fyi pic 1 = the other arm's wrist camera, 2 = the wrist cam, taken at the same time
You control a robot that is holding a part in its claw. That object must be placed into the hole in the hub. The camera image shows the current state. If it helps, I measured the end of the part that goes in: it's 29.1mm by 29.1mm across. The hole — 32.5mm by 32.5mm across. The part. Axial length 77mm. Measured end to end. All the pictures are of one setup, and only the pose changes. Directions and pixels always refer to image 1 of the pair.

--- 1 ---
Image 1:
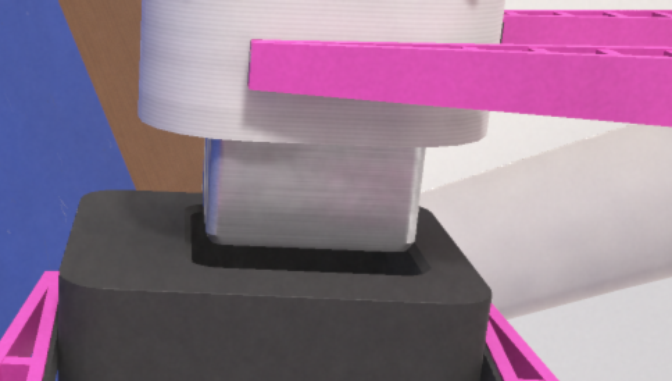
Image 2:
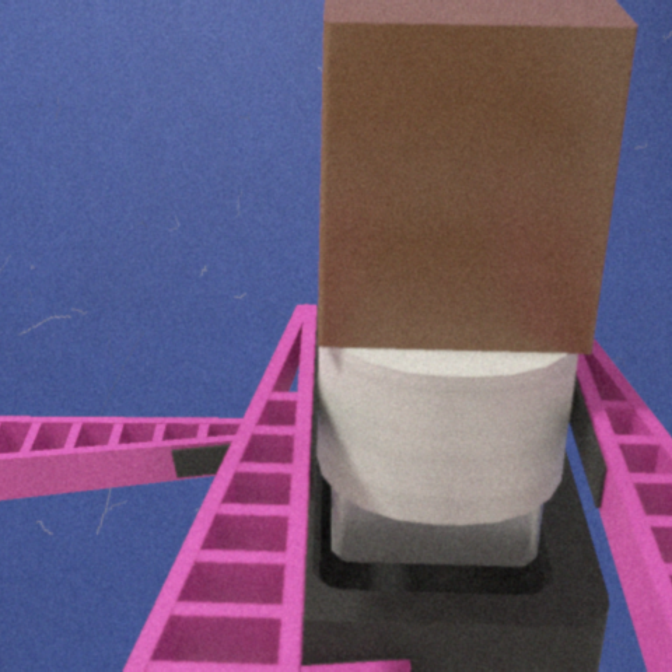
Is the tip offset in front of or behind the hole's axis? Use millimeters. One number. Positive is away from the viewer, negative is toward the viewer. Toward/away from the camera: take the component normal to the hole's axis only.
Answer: 0.0
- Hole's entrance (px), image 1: [299, 236]
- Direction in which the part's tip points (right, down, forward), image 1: [-0.03, 0.93, 0.36]

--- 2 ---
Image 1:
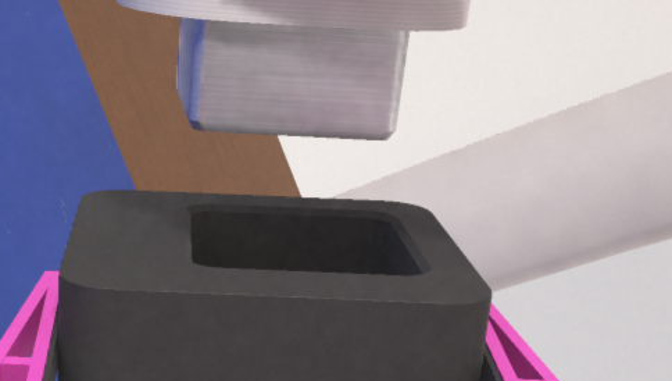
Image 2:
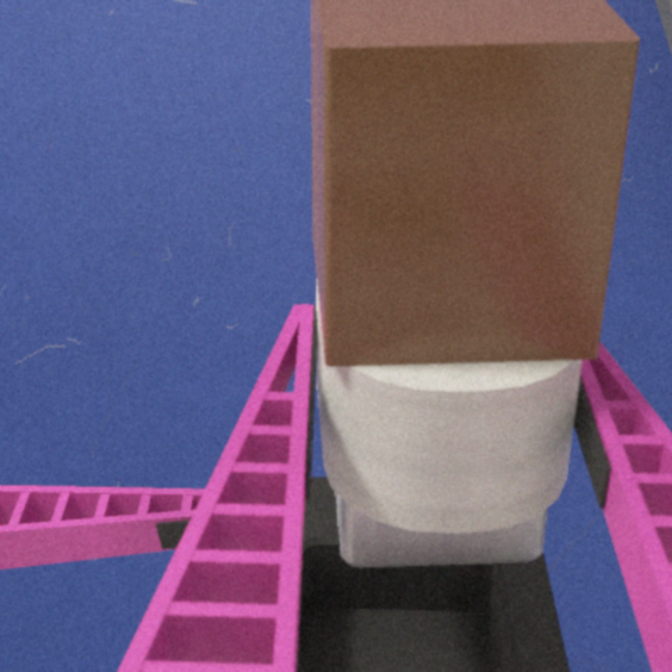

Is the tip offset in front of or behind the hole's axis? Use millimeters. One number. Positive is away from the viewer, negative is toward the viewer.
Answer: 3.6
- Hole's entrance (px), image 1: [299, 236]
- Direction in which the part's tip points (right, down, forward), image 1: [-0.06, 0.93, 0.37]

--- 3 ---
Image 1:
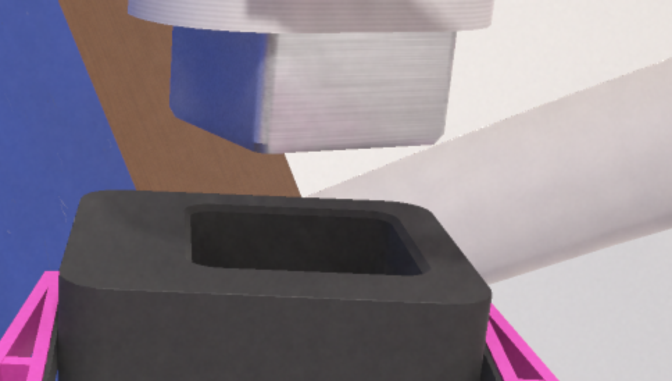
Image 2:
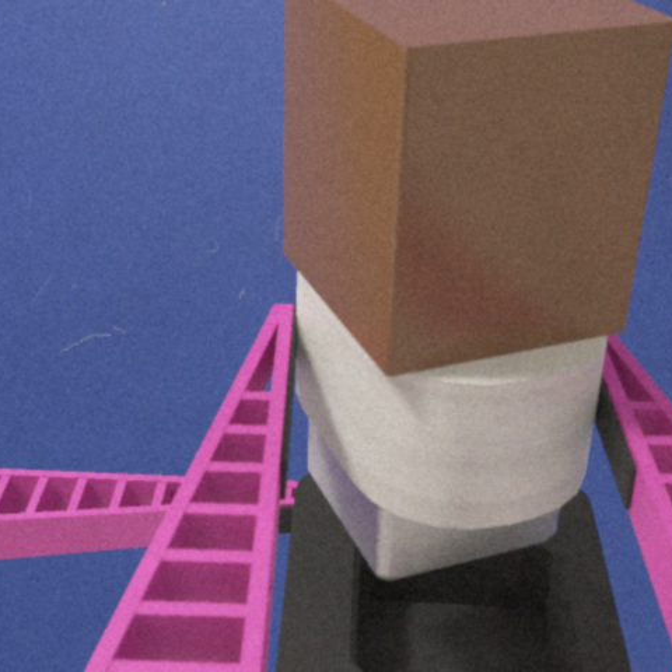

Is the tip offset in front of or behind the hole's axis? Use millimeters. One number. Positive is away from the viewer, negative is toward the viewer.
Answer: -6.5
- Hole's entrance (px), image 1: [299, 236]
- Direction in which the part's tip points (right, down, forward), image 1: [-0.03, 0.94, 0.35]

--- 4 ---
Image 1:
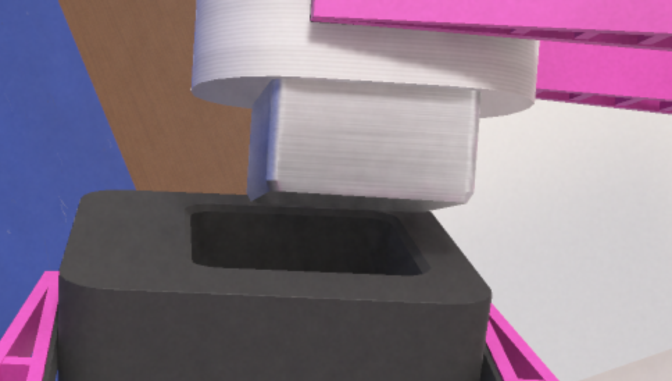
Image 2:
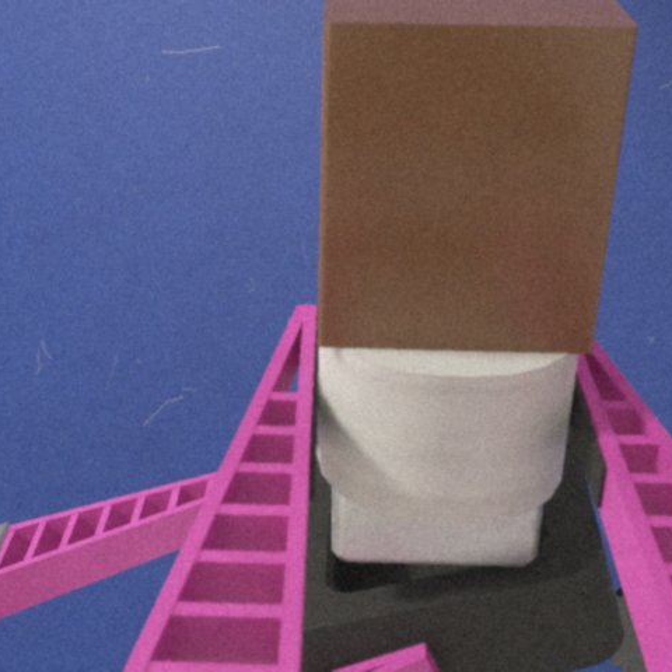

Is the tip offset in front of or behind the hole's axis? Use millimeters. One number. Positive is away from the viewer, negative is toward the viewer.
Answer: 1.6
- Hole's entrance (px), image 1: [299, 236]
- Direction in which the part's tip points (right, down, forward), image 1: [-0.06, 1.00, 0.05]

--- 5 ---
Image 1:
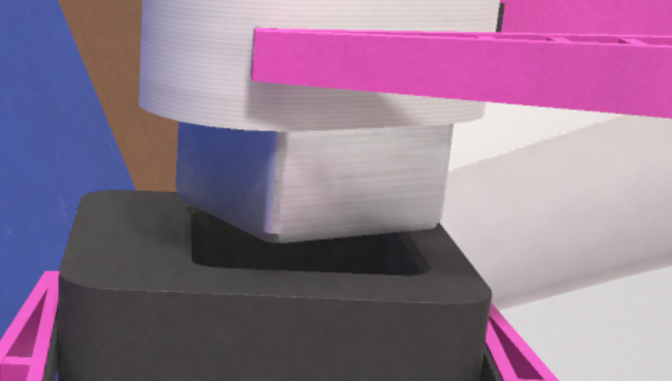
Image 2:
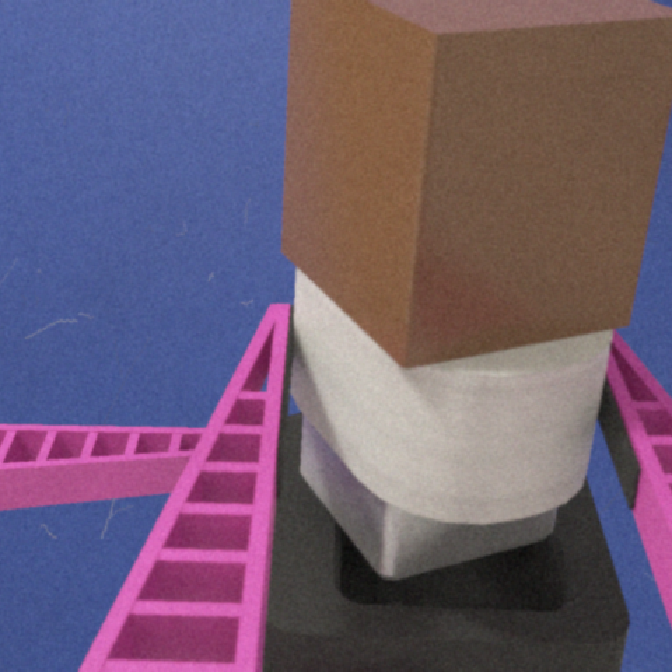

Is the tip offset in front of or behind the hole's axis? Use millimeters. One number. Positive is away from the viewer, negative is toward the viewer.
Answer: -4.0
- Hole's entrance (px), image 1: [299, 236]
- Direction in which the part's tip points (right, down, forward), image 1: [-0.03, 0.94, 0.33]
